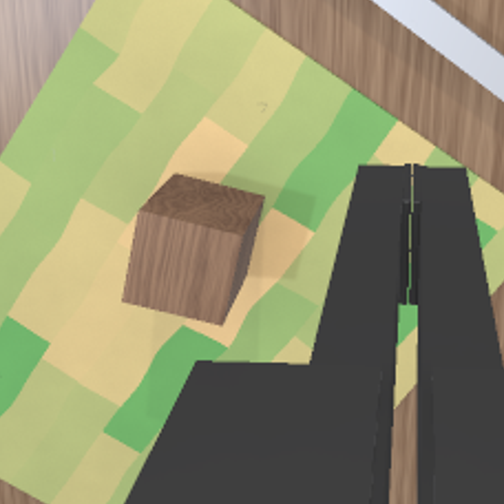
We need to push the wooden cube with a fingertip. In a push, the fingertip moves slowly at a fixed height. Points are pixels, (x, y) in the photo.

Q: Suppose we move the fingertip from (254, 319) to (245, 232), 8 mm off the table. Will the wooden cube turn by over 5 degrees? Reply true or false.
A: true
